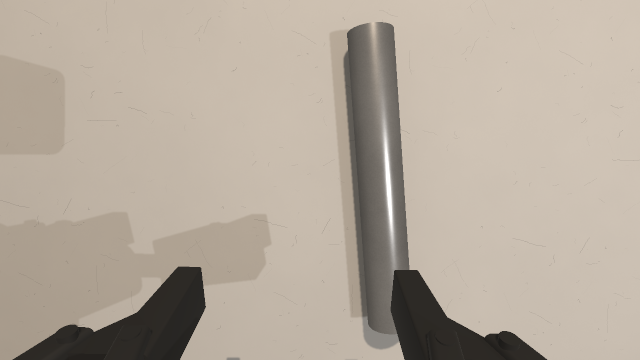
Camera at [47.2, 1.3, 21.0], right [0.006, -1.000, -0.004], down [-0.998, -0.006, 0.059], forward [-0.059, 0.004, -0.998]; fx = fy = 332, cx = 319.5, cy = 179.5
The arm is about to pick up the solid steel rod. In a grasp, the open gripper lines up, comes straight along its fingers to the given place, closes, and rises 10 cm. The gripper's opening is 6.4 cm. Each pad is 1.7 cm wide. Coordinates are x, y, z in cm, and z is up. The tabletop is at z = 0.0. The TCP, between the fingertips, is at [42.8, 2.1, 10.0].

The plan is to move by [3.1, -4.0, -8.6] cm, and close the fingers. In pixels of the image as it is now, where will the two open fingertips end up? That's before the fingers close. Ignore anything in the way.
[321, 182] and [430, 183]

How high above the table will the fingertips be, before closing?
1.4 cm

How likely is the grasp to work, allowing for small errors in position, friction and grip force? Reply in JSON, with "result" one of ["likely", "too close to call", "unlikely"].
{"result": "likely"}
